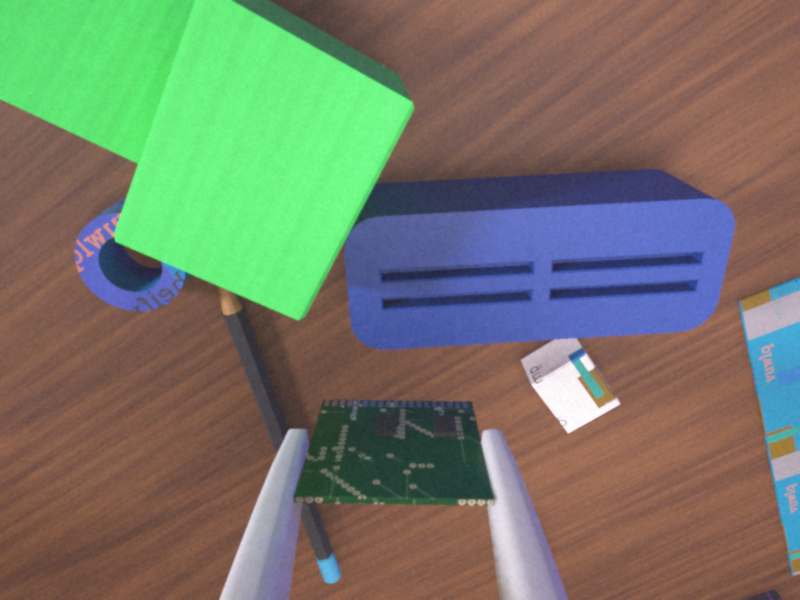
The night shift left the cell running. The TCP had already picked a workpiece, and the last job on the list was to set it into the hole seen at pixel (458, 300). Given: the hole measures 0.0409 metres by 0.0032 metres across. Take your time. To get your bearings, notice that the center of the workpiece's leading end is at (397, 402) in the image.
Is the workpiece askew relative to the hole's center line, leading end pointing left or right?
right
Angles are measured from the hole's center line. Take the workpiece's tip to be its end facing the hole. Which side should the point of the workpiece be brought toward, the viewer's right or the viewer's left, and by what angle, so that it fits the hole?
The viewer's left, 1.9°
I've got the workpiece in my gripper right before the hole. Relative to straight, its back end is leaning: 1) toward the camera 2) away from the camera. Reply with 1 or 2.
1
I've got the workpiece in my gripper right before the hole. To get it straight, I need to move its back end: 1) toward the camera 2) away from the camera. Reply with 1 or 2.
2
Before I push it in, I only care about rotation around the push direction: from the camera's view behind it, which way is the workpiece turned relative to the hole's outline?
Clockwise
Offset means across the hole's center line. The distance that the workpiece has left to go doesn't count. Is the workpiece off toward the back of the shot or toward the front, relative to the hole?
Toward the back
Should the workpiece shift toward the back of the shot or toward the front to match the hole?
Toward the front
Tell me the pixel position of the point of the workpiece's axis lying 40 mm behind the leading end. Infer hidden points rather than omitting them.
(393, 494)
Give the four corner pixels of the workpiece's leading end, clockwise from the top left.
(323, 398), (471, 400), (471, 406), (324, 404)
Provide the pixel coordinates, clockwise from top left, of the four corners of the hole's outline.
(382, 299), (532, 290), (532, 300), (383, 309)
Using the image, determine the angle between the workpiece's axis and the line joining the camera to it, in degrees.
26.8°
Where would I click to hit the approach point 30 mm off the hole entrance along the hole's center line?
(476, 358)
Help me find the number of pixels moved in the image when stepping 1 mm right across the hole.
3.7
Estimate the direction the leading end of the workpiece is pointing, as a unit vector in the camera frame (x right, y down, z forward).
[0.02, -0.29, 0.96]
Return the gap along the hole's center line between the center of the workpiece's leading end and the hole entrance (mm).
15.4 mm
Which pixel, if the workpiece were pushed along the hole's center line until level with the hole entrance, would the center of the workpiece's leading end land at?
(395, 370)
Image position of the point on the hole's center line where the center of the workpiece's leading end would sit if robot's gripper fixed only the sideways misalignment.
(466, 327)
